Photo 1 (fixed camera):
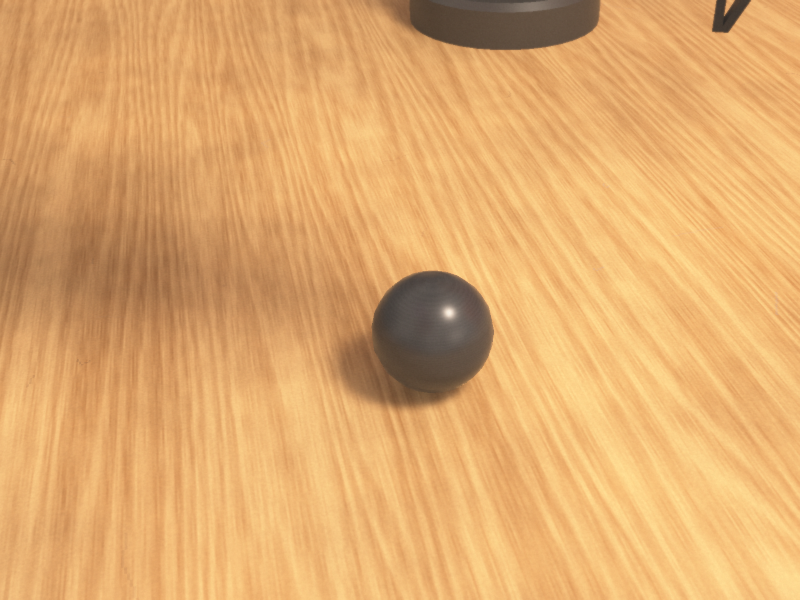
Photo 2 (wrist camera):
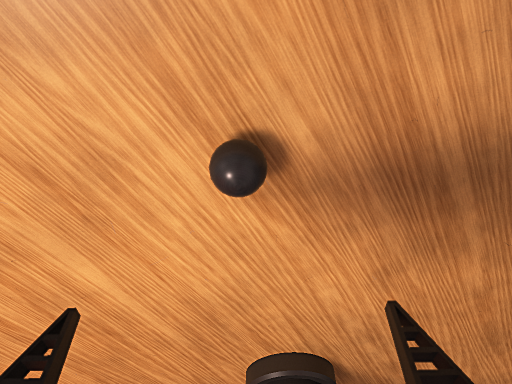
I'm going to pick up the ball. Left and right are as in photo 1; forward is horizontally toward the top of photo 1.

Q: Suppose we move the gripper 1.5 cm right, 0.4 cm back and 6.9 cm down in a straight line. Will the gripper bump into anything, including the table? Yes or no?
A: No
